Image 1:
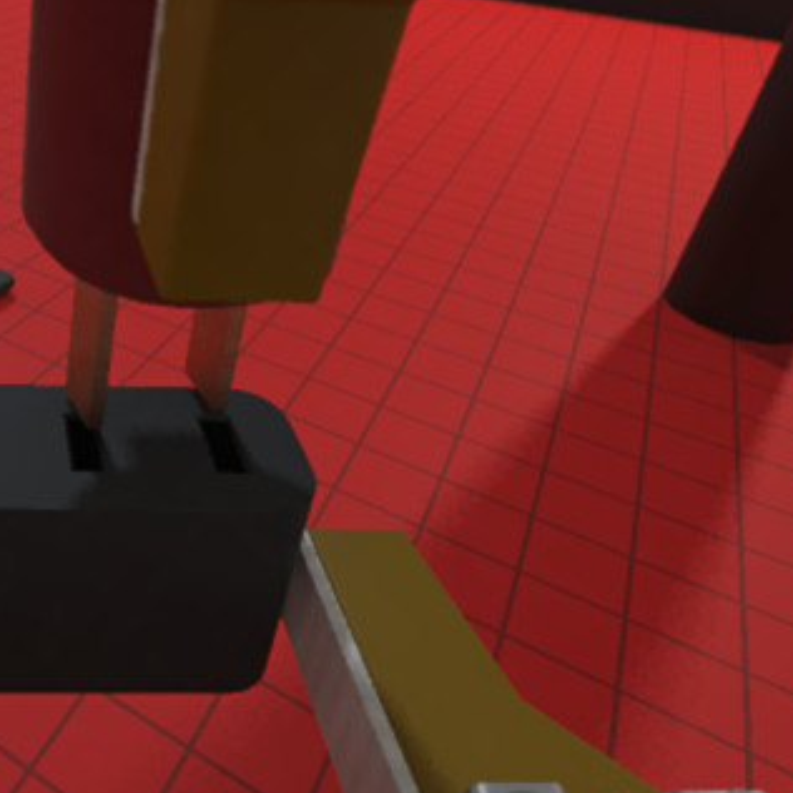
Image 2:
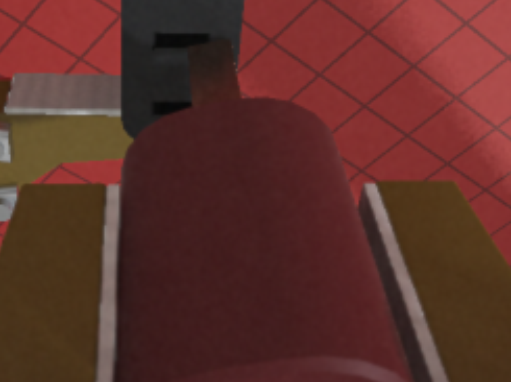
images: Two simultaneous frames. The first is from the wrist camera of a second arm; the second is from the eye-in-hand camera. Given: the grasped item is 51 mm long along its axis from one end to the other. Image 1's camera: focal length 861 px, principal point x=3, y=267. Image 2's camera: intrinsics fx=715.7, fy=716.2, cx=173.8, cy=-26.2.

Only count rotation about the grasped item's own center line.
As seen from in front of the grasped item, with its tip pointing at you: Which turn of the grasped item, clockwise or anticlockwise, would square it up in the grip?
Anticlockwise

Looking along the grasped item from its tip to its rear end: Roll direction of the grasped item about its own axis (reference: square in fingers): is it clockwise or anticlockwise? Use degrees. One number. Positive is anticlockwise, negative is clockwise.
-14.0

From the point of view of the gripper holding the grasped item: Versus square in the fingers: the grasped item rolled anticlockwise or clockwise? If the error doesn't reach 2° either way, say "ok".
Anticlockwise

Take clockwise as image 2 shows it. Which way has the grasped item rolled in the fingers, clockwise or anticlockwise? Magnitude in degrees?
14.0° anticlockwise
